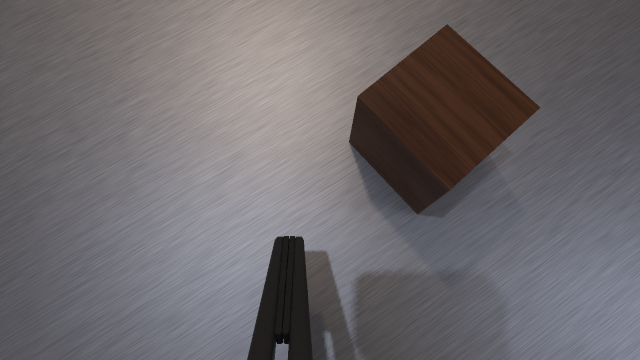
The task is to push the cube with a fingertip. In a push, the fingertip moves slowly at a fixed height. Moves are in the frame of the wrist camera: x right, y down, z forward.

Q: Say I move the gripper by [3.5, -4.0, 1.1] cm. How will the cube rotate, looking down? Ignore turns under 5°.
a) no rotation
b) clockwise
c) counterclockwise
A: b
